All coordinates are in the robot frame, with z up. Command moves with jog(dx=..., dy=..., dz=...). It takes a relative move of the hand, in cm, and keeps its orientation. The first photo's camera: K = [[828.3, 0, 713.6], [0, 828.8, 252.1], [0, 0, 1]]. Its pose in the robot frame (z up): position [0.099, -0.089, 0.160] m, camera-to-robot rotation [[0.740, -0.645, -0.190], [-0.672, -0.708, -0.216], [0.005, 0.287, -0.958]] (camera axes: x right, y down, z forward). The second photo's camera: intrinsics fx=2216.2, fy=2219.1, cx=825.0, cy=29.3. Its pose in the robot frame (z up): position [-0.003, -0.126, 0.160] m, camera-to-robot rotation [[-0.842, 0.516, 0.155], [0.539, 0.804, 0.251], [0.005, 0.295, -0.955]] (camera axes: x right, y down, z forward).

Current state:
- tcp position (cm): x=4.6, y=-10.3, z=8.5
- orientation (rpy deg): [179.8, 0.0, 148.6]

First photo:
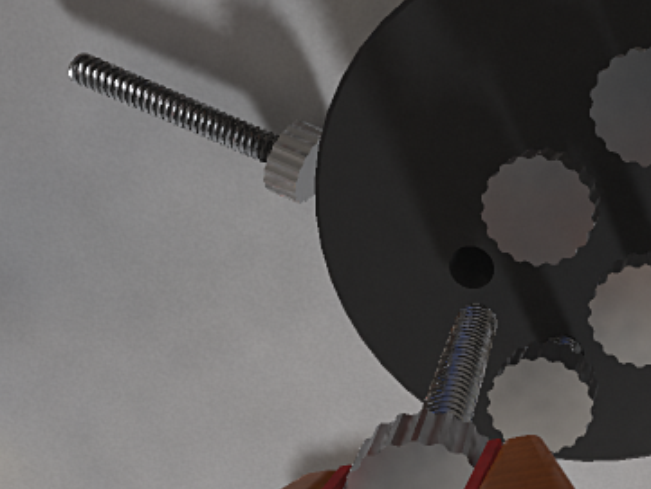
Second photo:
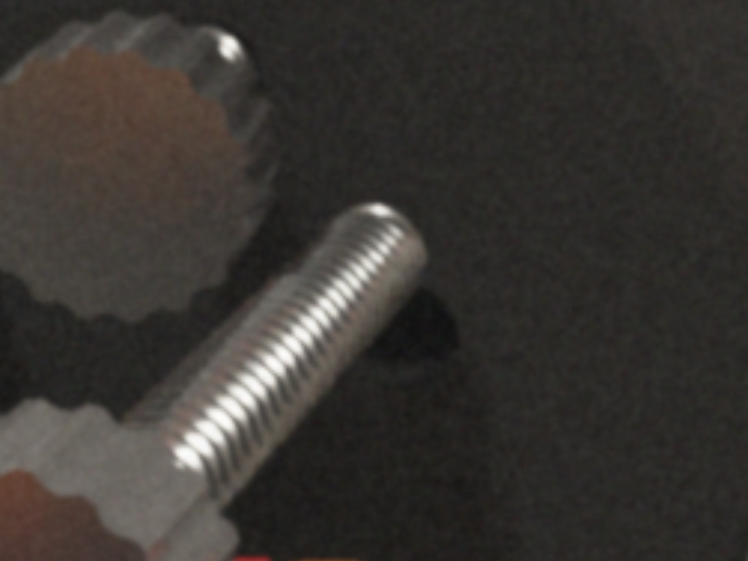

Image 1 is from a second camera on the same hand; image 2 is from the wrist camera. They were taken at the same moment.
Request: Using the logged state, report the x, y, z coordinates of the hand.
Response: x=4.6, y=-10.3, z=8.5
